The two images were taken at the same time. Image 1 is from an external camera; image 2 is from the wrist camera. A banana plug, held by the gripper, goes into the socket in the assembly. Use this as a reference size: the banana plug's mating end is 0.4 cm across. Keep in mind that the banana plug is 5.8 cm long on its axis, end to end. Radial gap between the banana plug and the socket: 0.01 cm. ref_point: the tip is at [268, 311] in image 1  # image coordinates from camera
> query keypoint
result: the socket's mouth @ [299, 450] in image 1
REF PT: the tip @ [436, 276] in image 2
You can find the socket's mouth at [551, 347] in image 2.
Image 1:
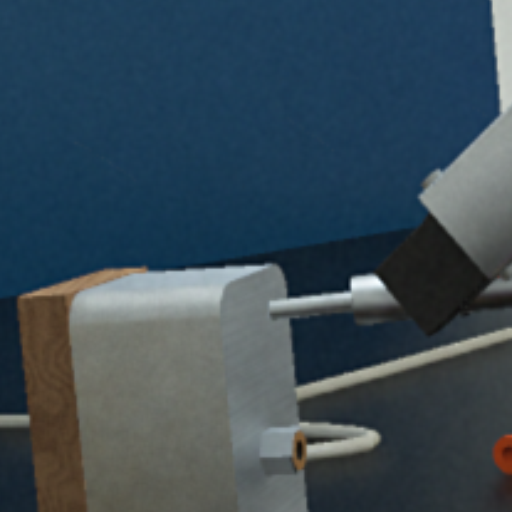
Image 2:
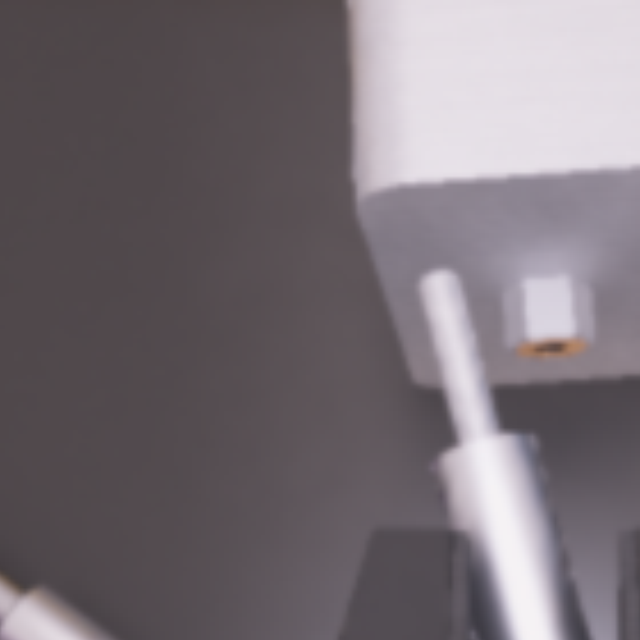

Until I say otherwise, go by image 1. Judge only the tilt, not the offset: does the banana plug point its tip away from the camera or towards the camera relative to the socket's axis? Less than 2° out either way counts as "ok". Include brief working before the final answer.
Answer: If it were straight, the banana plug would be seen about 69° from end-on
It's seen about 80° from end-on
Its rear end leans 80 - 69 = 11° away from the camera, so its tip points towards the camera
Answer: Towards

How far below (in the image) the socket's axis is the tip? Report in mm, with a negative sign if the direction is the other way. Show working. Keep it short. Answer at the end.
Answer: Tip at [268, 311], socket at [299, 450]
Gap along the axis ≈ 0.4 mm
Pushed straight in, it lands at [266, 311]
Its miss has a component of 140.5 px up in the image
Scale that way ≈ 4.85 px/mm
Offset = 140.5 / 4.85 = 29.0 mm
Answer: -29.0

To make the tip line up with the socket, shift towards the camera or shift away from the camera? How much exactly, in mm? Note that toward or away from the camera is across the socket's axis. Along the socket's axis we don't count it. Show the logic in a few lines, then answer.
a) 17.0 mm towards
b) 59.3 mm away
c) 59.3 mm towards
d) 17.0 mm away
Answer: Image 1: tip at [268, 311], socket at [299, 450]
Image 2: tip at [436, 276], socket at [551, 347]
Let g be the gap along the axis, d the offset away from image 1's camera, and s the offset downward in image 1
s ≈ -29.0 mm
In image 1 it looks -5.9 mm out along the axis: 0.94 g + 0.35 d + 0.01 s = -5.9
In image 2 it looks -10.6 mm across the axis (right is positive): 0.98 d - 0.21 s = -10.6
Solving: g = 0.4 mm, d = -17.0 mm
Answer: d

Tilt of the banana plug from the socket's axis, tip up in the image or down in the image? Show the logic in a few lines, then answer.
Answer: Tip at [268, 311]
30 mm back along its center line: [413, 294]
If it were straight, that would be at [408, 303]
The difference has a component of 9.5 px up in the image
At about 4.95 px/mm, that's 9.5 / 4.95 = 1.9 mm
Its rear end leans asin(1.9 / 30) = 4° that way, so its tip points down in the image
Answer: Down
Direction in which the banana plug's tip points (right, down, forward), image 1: [-0.99, 0.11, 0.01]
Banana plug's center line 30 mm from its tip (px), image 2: [517, 578]
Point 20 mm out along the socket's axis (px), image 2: [565, 519]
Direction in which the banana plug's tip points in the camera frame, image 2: [-0.26, -0.90, 0.35]
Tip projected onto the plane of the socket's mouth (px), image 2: [436, 272]
